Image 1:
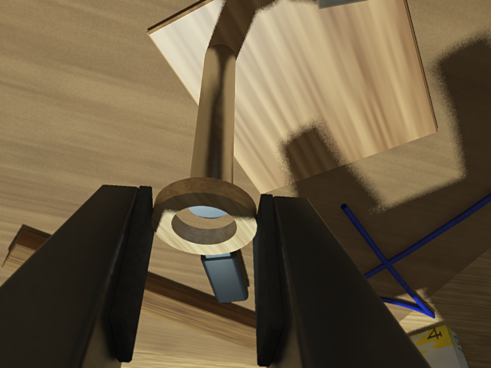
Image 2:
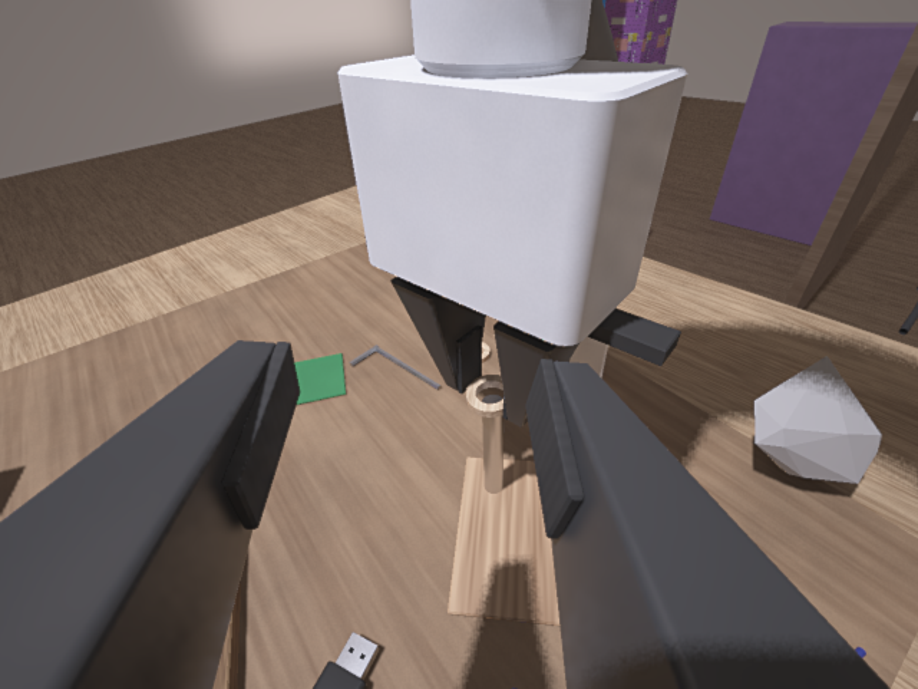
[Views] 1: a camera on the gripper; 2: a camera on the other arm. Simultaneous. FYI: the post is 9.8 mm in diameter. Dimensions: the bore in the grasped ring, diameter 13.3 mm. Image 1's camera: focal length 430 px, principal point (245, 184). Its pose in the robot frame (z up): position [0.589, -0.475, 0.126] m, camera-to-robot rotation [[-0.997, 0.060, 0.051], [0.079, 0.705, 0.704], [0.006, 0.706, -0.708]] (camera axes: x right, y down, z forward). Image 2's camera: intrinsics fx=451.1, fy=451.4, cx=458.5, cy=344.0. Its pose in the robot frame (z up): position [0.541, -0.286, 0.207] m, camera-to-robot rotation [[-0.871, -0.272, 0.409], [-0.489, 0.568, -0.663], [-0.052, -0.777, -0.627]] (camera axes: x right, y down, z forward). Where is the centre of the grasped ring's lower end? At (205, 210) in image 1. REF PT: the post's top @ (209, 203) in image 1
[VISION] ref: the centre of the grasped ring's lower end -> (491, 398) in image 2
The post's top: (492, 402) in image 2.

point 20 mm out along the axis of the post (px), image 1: (203, 285)
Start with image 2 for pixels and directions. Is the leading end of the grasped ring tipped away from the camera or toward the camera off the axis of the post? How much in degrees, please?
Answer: 2° away
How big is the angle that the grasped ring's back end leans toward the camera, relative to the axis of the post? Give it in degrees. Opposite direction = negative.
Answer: 2
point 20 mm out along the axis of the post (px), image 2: (492, 368)
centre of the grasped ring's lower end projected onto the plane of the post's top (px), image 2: (491, 401)
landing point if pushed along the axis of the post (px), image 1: (206, 203)
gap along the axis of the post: 2.0 mm
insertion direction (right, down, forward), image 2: [0.05, 0.78, 0.63]
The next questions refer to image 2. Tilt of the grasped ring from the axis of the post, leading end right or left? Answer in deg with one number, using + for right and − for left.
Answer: 3
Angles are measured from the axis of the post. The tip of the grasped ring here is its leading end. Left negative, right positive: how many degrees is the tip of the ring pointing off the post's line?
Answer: 3°
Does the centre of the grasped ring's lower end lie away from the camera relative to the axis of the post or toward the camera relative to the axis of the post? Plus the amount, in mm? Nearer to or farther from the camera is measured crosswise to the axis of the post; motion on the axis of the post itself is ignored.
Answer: 0.4 mm away
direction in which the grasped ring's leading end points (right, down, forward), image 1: [0.02, -0.75, 0.66]
